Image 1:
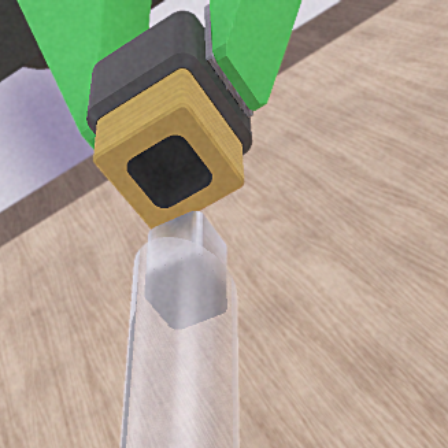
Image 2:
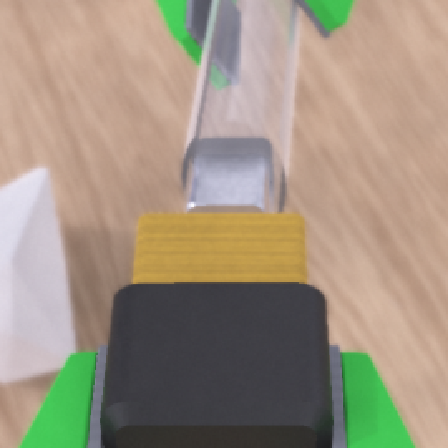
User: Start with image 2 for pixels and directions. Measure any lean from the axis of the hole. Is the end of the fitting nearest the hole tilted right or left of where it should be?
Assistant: left
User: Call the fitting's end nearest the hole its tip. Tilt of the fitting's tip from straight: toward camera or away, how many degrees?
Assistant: Toward, 3°
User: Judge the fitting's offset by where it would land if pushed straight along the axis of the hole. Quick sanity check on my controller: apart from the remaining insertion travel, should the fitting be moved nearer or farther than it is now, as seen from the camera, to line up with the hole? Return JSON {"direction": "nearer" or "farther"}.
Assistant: {"direction": "nearer"}
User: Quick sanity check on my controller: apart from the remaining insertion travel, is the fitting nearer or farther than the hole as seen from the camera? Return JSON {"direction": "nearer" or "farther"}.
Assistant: {"direction": "farther"}
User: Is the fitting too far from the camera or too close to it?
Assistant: Too far from the camera, by 4.5 mm.
